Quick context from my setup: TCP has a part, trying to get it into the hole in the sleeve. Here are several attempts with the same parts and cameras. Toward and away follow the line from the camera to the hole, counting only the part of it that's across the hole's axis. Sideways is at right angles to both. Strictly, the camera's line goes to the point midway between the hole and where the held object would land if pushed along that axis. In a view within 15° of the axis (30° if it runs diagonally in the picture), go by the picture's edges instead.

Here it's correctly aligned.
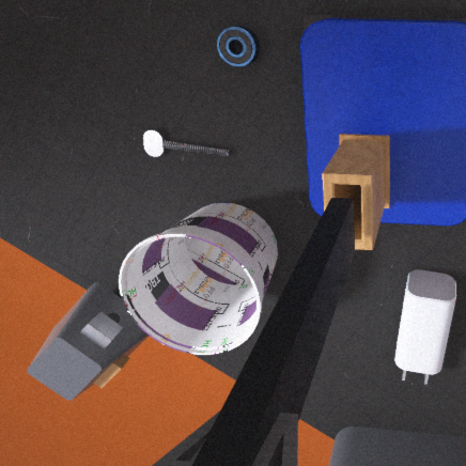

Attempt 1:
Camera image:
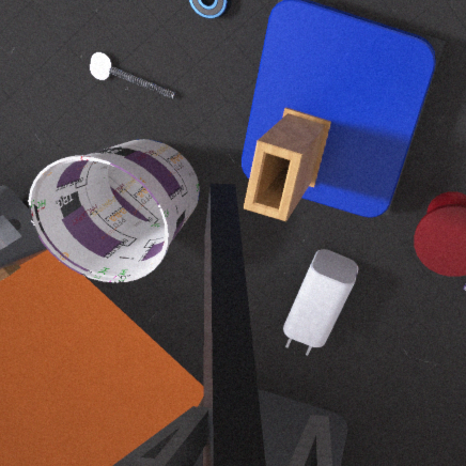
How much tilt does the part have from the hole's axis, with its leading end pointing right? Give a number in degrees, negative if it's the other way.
-22
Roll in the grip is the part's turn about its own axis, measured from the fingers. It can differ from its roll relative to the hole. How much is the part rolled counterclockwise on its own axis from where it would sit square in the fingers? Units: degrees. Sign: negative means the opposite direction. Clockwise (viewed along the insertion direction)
-14
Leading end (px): (219, 210)
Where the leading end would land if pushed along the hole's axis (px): (252, 176)

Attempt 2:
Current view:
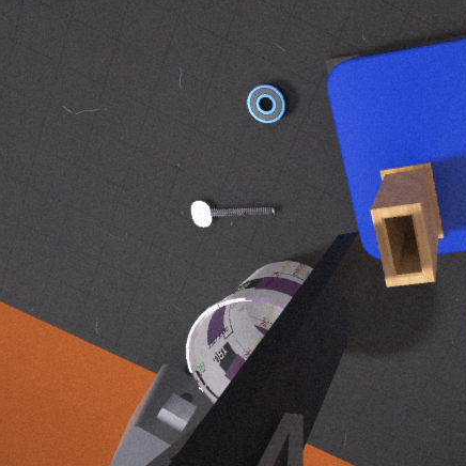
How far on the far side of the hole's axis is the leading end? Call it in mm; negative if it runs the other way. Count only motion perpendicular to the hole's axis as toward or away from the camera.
10.7
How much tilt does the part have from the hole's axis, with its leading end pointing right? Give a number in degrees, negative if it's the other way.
3
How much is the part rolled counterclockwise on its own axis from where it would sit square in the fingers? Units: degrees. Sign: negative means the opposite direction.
13
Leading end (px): (354, 260)
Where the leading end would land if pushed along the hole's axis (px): (355, 258)

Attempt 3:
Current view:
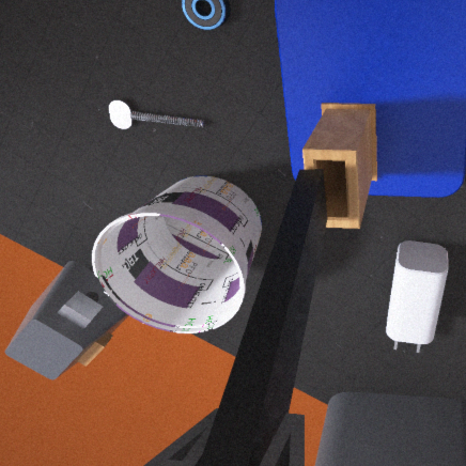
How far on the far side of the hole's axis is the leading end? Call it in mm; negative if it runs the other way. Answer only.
3.7
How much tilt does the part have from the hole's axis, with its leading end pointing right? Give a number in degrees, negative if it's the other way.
-5
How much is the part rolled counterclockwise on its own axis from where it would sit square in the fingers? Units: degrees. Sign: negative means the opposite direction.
0
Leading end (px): (313, 194)
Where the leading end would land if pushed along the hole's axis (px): (314, 193)

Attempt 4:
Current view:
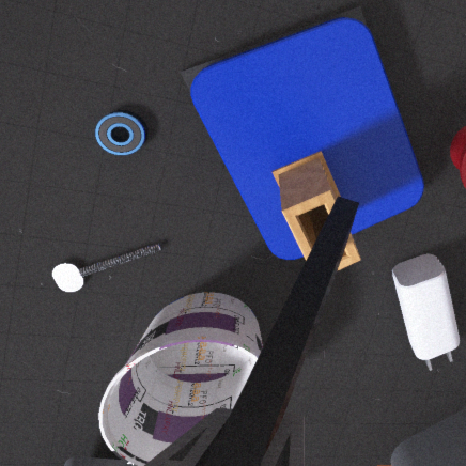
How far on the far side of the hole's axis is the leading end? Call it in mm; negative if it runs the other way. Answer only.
-4.2
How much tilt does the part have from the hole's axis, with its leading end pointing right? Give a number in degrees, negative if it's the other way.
21
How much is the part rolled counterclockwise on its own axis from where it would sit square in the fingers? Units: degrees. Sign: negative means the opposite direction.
-17
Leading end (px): (341, 224)
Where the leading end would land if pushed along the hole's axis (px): (339, 220)

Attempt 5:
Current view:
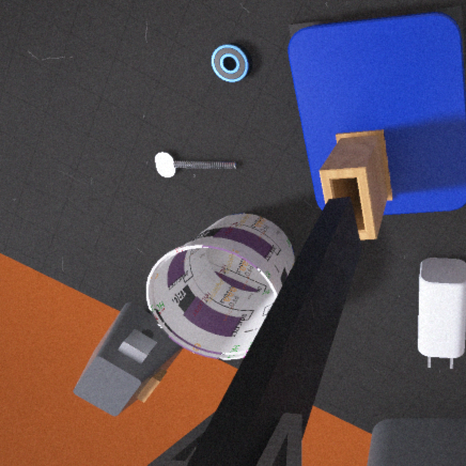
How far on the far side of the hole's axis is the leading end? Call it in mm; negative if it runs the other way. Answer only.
-2.2
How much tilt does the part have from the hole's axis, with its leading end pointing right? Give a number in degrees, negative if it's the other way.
0
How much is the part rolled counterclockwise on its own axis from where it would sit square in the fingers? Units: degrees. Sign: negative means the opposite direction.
10
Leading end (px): (345, 223)
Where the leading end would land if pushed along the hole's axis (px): (354, 202)

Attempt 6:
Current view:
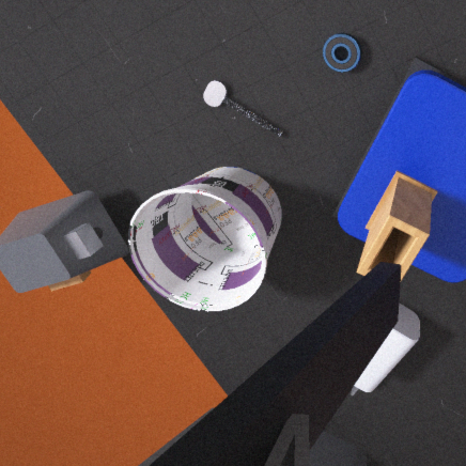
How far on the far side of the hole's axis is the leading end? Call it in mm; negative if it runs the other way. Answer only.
-1.1
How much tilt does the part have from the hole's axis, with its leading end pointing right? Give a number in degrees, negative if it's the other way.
13
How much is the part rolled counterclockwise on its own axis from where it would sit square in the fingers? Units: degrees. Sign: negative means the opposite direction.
-2
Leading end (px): (389, 291)
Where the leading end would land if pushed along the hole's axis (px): (396, 252)

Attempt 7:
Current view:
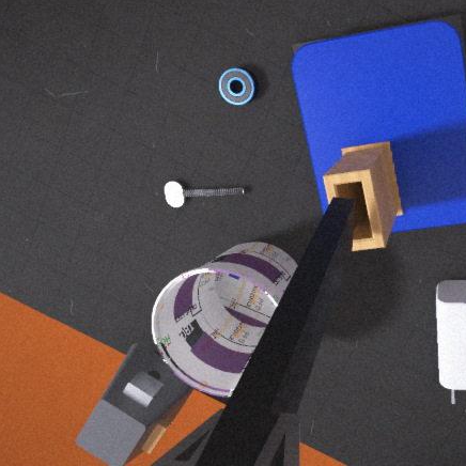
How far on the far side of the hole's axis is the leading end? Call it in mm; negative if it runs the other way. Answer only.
1.6
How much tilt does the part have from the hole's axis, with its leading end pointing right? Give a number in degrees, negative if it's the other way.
-5
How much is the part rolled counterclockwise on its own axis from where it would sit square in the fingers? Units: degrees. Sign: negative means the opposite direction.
-5
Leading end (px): (342, 224)
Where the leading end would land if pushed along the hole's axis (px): (349, 213)
